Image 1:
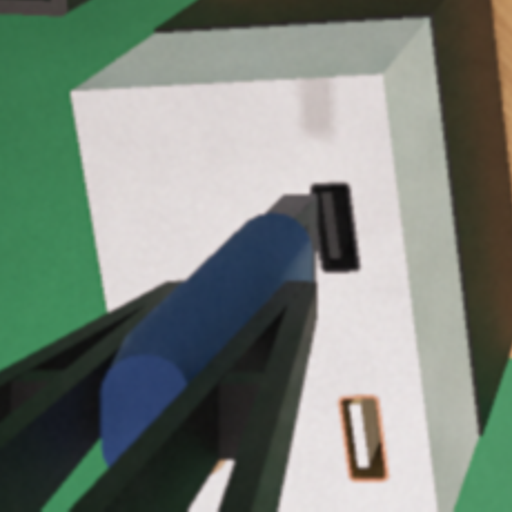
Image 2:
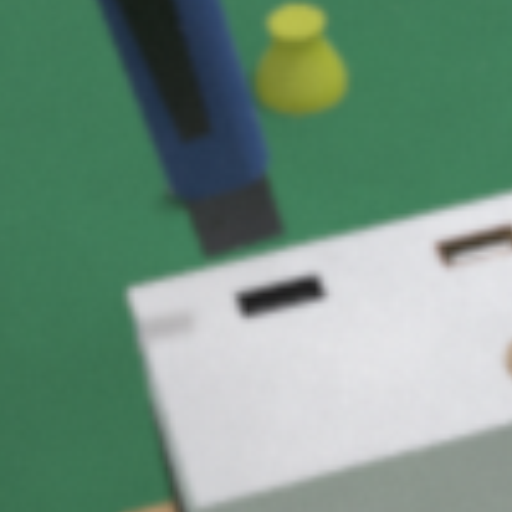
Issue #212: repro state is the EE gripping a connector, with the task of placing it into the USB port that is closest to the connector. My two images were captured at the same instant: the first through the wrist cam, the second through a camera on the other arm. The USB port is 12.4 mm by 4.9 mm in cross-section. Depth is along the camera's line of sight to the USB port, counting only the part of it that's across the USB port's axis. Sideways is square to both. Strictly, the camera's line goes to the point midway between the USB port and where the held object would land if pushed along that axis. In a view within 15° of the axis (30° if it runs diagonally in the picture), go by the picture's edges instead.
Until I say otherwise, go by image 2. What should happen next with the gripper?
Swing the connector's tail end 10° right and 4° toward the camera, pivoting on its tip. Turn it 5° counterclockwise, as seen from its tail end. Move the connector 4.4 mm right and 0.7 mm away from the camera. Then push it straight in.
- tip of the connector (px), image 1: (300, 240)
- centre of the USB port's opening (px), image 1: (335, 227)
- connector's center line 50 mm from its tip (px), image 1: (153, 410)
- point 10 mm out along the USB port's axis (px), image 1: (311, 262)
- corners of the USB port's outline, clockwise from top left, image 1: (312, 186), (347, 184), (358, 269), (323, 270)
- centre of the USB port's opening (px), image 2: (280, 295)
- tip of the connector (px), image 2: (243, 239)
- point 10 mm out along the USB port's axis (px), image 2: (275, 246)
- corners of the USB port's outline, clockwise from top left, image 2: (236, 294), (315, 274), (325, 296), (244, 317)
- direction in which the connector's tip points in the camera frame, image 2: [0.21, 0.64, 0.74]
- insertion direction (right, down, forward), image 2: [0.03, 0.62, 0.79]
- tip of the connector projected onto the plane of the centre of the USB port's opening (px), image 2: (251, 302)
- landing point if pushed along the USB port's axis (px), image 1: (331, 197)
